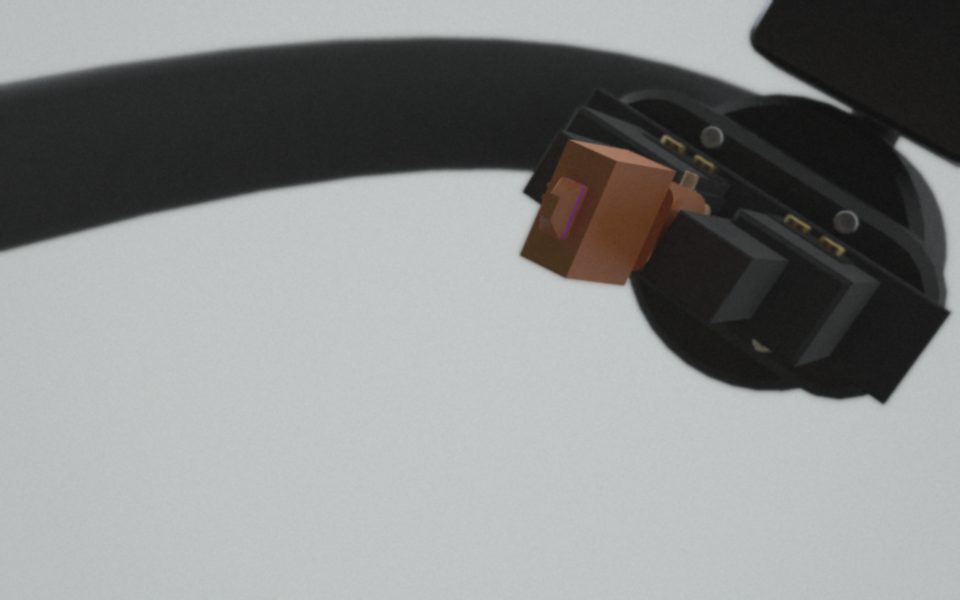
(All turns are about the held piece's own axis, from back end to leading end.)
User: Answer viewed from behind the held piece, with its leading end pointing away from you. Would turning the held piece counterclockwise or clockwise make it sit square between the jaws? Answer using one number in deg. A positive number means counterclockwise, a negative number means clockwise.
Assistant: 8.9
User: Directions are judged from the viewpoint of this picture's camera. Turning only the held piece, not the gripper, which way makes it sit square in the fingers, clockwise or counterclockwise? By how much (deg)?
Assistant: clockwise, 8.9°
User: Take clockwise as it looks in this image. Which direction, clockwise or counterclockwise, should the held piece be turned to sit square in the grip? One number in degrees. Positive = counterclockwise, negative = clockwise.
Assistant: -8.9
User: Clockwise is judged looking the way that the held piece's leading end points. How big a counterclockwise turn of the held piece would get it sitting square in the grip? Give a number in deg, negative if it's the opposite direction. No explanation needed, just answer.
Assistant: 8.9
